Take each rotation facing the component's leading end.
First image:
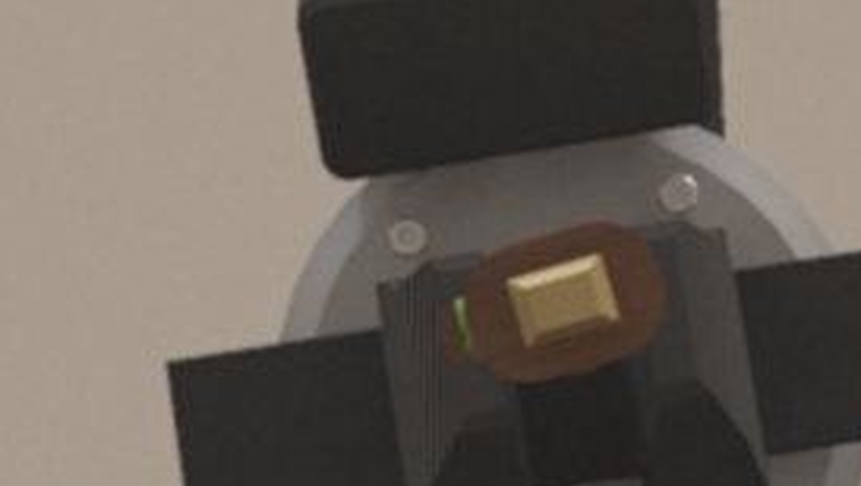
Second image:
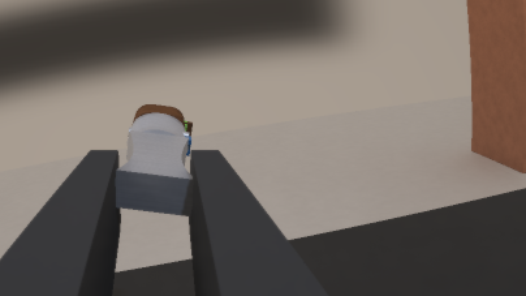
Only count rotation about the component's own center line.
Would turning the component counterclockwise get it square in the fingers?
no
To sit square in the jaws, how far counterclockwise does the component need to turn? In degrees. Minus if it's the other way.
-7.3
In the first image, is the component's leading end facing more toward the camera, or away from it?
toward
